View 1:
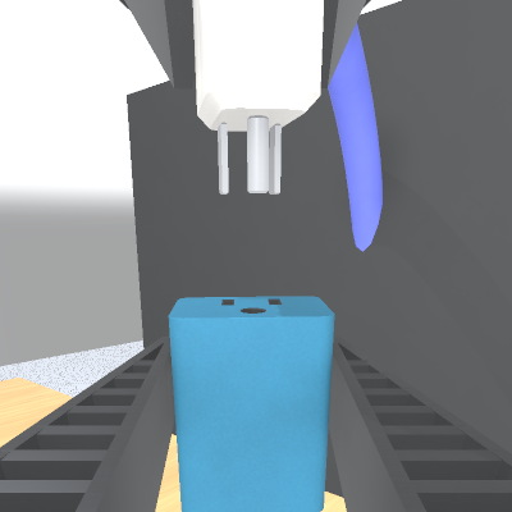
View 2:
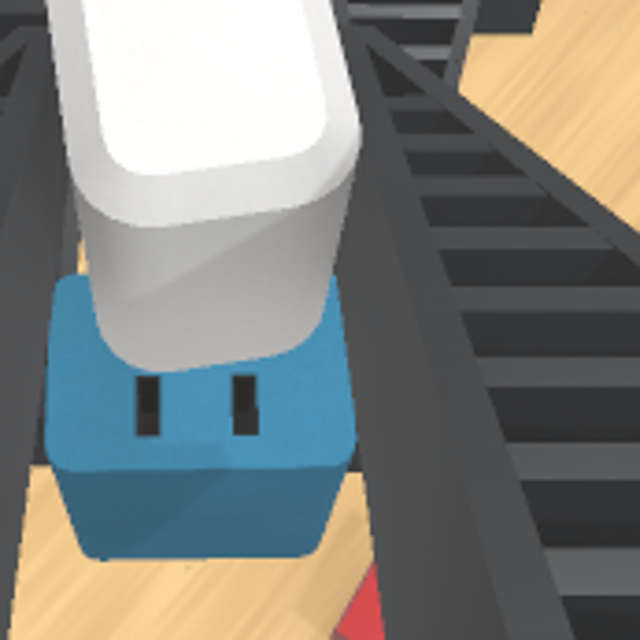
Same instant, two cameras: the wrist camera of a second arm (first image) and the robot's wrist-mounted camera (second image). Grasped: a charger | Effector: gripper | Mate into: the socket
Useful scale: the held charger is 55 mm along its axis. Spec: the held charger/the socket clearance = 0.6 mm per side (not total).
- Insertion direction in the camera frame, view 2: [0.00, 0.46, 0.89]
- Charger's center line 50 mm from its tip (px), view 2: [191, 28]
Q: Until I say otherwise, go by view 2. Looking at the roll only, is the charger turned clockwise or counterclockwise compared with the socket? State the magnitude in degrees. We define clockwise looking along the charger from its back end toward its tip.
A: Counterclockwise, 8 deg
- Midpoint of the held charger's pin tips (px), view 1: [253, 193]
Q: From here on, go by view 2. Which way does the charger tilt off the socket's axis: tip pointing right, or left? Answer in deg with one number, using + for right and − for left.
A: 0
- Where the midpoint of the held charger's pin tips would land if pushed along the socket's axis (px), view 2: [193, 347]
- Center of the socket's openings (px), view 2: [195, 367]
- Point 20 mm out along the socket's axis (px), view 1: [251, 225]
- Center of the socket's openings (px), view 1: [252, 305]
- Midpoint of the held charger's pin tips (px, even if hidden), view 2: [192, 266]
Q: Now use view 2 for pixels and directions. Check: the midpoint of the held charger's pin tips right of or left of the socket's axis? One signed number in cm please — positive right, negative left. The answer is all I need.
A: 0.0
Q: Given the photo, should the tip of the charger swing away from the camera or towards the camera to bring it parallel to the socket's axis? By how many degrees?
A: 0 deg
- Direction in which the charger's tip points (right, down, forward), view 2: [0.00, 0.46, 0.89]
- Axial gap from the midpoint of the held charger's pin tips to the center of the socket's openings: 2.7 cm
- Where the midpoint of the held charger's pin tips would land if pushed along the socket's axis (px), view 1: [253, 308]
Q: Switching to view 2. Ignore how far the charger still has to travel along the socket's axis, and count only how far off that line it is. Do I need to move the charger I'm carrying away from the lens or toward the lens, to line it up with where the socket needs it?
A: I need to move it toward the lens.
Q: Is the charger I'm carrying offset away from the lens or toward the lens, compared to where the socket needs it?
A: It's offset away from the lens.
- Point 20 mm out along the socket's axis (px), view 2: [195, 311]
